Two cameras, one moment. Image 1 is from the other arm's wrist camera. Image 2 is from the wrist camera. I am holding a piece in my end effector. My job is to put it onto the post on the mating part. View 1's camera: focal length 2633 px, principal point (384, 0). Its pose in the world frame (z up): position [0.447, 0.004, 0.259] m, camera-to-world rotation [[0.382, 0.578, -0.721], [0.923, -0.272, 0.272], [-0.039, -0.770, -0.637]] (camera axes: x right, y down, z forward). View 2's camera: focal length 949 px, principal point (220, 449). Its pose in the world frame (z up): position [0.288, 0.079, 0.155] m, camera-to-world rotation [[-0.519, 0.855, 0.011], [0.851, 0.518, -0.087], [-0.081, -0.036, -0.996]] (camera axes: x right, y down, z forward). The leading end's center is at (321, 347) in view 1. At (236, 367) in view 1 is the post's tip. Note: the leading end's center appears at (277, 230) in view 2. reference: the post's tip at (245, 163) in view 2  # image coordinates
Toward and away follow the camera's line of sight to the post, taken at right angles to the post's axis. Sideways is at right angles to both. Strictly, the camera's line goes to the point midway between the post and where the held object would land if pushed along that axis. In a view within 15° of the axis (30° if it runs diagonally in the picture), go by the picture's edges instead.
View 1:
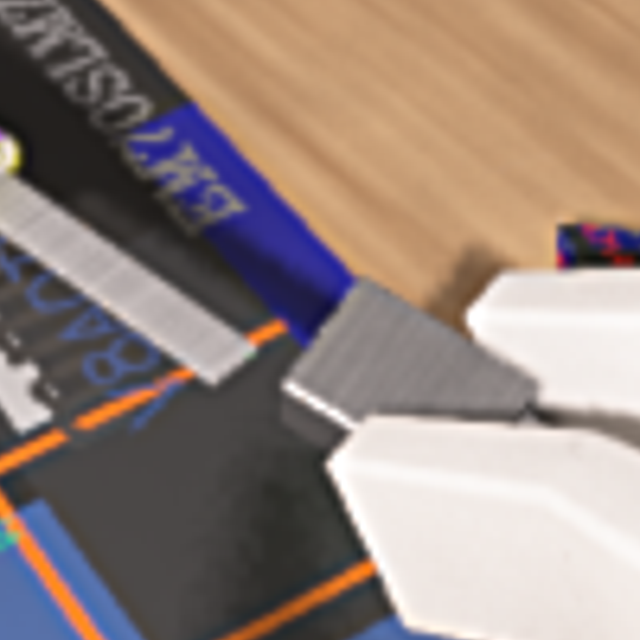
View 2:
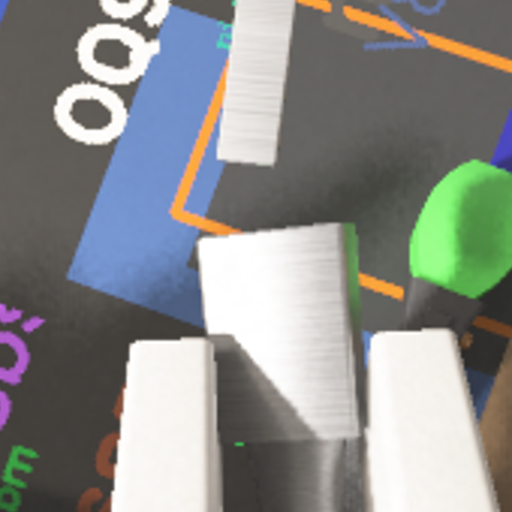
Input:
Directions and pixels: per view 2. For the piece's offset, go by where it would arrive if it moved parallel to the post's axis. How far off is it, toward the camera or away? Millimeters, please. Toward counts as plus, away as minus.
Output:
+5.7 mm

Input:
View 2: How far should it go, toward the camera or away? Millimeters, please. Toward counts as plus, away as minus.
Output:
-5.7 mm

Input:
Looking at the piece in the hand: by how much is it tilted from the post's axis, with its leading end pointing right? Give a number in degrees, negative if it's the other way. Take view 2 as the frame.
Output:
-12.7

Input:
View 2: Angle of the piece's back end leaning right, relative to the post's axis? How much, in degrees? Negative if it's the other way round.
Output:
12.7

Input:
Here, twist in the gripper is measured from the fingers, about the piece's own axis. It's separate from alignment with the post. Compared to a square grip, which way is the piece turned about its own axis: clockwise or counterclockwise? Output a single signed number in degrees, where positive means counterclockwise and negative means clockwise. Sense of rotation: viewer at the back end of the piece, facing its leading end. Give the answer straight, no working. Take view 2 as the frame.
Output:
14.5

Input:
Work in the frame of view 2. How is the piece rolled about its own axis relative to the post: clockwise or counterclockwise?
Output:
counterclockwise

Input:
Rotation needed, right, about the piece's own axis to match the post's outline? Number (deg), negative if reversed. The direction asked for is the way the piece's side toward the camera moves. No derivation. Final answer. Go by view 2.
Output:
10.9

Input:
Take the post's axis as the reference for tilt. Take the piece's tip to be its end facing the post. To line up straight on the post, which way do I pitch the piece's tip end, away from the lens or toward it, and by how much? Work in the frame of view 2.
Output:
Away from the lens, 13.1°

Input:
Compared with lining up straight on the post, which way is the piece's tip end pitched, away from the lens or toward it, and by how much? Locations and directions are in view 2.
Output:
Toward the lens, 13.1°

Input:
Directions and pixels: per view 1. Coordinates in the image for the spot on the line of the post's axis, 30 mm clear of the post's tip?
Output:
(442, 513)

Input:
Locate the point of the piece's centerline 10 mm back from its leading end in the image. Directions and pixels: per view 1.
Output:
(401, 397)

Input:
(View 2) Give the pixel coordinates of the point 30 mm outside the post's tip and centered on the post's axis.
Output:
(212, 426)

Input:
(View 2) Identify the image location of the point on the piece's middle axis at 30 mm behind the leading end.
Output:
(300, 501)

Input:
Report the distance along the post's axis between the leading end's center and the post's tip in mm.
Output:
8.6 mm

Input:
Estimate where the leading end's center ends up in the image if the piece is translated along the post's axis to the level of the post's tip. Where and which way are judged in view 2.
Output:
(287, 150)

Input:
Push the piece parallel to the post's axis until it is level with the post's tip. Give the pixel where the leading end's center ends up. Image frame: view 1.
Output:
(264, 308)

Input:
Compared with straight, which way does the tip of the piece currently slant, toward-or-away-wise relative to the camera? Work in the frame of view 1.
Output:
Toward the camera

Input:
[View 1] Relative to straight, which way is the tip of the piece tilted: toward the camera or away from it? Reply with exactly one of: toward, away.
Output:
toward
